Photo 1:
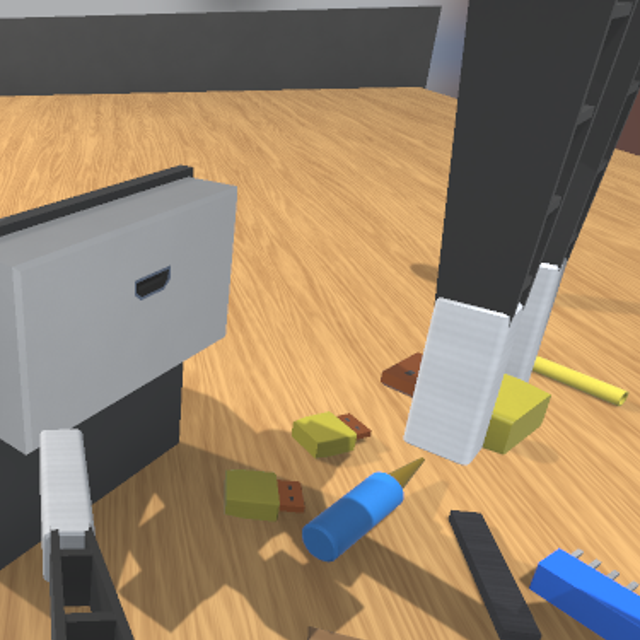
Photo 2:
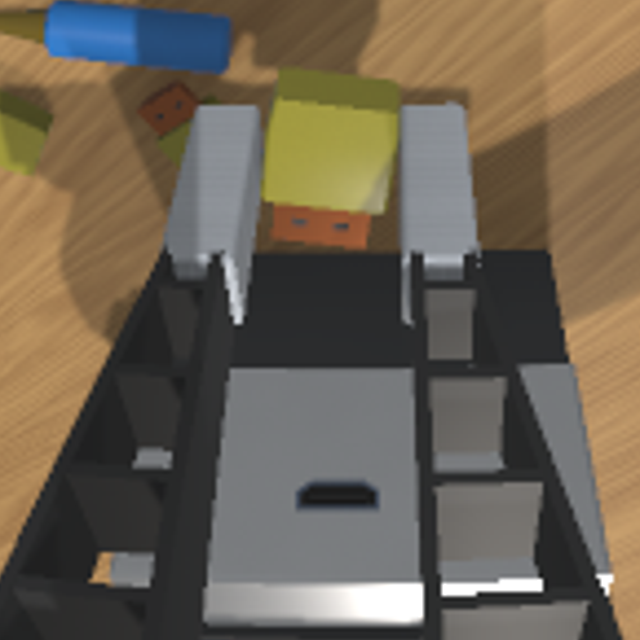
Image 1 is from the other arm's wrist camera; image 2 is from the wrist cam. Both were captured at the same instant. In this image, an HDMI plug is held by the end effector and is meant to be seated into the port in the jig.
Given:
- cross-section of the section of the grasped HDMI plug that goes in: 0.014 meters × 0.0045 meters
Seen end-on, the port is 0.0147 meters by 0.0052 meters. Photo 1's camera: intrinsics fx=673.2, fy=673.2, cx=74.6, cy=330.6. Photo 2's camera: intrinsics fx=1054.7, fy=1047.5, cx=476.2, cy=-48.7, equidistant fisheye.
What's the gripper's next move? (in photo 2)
Tilt the HDMI plug's back end 9° to the left, pivoting on its tip. Move the HDMI plug 1 mm to the left. Then push it straight in.
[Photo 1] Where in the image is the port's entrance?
[152, 283]
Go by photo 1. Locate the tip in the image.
[397, 369]
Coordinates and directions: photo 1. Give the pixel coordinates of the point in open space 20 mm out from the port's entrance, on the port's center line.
[208, 302]
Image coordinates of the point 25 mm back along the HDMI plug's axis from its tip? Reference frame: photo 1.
[514, 418]
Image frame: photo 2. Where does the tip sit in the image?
[318, 234]
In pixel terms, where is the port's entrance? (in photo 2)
[338, 495]
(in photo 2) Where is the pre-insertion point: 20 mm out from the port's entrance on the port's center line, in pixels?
[331, 438]
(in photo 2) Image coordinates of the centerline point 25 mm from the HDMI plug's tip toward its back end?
[336, 103]
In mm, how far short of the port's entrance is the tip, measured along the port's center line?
73 mm
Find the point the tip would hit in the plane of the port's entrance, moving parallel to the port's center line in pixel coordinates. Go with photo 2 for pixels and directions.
[344, 494]
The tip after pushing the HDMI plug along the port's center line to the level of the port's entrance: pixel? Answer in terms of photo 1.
[149, 286]
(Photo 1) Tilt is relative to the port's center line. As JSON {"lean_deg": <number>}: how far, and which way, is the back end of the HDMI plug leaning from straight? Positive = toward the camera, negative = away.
{"lean_deg": 8}
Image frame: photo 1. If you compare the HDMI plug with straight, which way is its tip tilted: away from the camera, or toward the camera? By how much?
Away from the camera, 8 degrees
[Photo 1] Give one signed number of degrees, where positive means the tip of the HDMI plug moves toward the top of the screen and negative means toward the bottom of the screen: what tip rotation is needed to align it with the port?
-4
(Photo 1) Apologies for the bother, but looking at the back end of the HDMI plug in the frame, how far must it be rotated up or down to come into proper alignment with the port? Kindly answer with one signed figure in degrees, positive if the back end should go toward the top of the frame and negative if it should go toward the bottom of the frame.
+4°
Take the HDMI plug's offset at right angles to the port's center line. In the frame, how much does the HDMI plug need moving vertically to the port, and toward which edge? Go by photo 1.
1 mm, toward the top edge
